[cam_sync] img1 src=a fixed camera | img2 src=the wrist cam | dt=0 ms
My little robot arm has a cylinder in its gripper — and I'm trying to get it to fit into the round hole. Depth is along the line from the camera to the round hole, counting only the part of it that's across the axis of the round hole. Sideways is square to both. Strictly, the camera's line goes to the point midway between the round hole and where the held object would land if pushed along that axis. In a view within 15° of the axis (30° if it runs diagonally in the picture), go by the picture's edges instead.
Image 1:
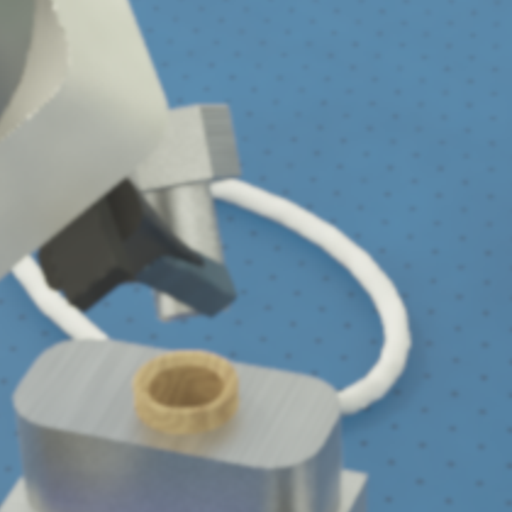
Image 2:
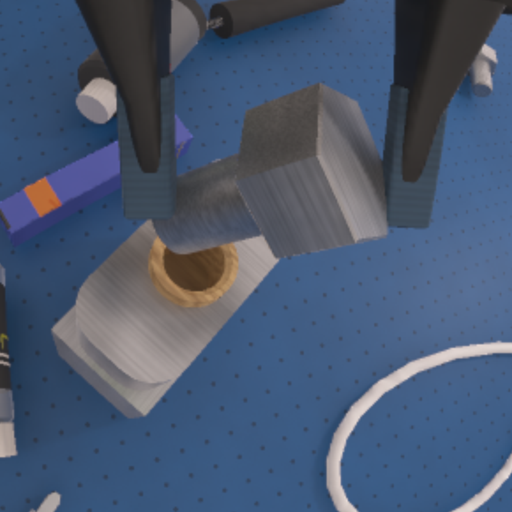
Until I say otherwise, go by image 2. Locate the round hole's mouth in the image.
(195, 258)

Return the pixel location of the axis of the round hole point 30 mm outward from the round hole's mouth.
(228, 212)

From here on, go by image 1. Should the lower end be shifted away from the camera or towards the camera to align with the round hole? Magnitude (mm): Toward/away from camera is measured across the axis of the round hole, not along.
10.2 mm away

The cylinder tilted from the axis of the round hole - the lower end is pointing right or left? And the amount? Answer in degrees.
7 deg right

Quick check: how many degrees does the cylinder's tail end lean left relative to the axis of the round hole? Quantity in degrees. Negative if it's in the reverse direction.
7

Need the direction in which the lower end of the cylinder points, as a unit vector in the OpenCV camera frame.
[0.19, 0.98, 0.12]

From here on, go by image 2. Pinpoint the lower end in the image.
(173, 217)

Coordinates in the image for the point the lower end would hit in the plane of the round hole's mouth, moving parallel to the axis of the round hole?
(156, 255)

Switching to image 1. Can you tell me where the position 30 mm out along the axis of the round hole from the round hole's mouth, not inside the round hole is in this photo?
(178, 269)

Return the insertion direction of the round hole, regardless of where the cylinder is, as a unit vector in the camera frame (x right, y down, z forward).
[0.03, 0.76, 0.65]

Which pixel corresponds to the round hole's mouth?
(185, 381)

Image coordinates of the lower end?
(196, 316)

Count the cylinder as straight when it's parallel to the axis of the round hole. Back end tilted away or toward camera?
away

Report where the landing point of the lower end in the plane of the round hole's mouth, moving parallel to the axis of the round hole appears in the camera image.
(201, 407)

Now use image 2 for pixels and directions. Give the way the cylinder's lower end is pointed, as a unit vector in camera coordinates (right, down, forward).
[-0.81, 0.15, 0.57]

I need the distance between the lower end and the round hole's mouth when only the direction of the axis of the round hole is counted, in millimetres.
24.5
